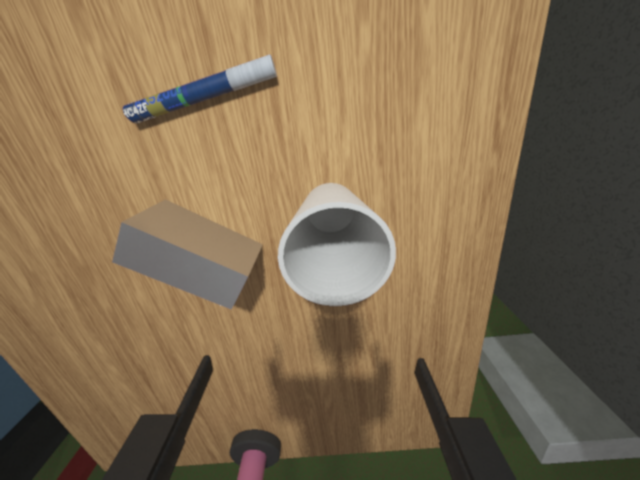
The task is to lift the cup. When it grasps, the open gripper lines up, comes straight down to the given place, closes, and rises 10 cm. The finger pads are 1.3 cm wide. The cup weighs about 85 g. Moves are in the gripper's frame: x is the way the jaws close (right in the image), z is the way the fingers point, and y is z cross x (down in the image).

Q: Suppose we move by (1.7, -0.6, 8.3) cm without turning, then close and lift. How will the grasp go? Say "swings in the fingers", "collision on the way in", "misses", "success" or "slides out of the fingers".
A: success

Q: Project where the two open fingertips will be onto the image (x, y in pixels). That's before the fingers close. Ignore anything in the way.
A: (272, 269) and (402, 271)

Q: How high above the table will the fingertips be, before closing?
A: 9.5 cm

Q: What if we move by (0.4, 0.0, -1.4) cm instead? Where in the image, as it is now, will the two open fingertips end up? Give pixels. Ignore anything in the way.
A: (210, 387) and (432, 390)

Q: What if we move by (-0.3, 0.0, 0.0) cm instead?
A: (206, 362) and (408, 364)

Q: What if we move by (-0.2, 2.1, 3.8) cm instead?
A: (235, 337) and (388, 339)
